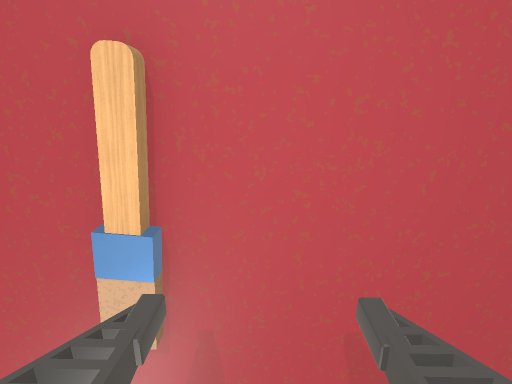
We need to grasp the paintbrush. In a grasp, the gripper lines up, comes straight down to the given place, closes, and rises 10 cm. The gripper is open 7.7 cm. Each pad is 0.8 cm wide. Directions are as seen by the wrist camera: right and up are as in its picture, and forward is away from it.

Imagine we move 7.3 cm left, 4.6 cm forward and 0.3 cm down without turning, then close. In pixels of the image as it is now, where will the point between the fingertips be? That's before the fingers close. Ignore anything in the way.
(129, 279)

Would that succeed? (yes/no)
yes

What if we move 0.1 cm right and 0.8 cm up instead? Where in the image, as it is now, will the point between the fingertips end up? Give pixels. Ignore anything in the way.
(262, 287)

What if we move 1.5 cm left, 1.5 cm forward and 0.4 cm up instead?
(226, 285)
